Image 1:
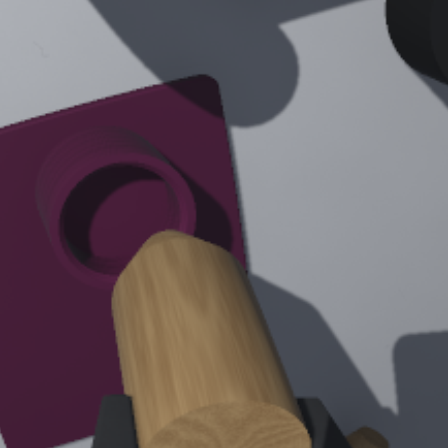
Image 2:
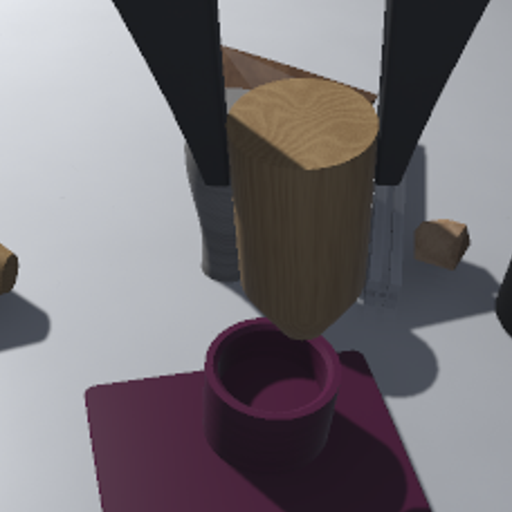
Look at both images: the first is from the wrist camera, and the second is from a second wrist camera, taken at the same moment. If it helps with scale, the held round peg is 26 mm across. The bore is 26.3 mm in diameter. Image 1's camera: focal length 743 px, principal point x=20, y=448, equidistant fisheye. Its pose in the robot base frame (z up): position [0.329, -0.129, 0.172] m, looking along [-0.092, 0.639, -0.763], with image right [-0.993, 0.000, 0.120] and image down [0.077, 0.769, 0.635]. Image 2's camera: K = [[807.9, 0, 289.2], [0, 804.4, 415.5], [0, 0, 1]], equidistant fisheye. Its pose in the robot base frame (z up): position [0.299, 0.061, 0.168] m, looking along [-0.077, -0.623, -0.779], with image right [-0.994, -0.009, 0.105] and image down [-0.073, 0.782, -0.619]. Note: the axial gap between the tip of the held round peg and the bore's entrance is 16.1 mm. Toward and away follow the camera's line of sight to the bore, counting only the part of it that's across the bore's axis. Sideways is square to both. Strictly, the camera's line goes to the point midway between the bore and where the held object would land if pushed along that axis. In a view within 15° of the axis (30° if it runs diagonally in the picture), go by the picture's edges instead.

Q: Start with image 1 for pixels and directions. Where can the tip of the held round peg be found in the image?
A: x=168, y=255

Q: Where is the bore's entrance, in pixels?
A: x=124, y=224

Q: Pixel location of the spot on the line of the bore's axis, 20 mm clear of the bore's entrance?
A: x=149, y=263

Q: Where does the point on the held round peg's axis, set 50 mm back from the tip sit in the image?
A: x=217, y=436

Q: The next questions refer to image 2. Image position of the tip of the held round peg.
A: x=303, y=319

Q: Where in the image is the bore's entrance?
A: x=273, y=365

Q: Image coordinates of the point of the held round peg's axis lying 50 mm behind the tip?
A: x=302, y=146

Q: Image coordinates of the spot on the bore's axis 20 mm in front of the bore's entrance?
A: x=281, y=305

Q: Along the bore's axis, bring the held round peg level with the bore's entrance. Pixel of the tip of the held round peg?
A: x=295, y=367

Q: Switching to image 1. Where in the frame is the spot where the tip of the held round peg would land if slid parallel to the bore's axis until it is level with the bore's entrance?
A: x=147, y=224

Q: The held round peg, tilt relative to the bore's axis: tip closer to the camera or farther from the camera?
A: closer

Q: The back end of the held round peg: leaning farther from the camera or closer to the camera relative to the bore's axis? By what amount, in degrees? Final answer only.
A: farther, 2°

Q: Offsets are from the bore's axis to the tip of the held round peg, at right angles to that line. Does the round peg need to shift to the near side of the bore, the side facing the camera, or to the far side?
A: near

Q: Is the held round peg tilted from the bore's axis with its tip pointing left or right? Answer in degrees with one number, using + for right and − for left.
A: 10

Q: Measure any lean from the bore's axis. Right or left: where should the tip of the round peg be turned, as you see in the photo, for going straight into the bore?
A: left
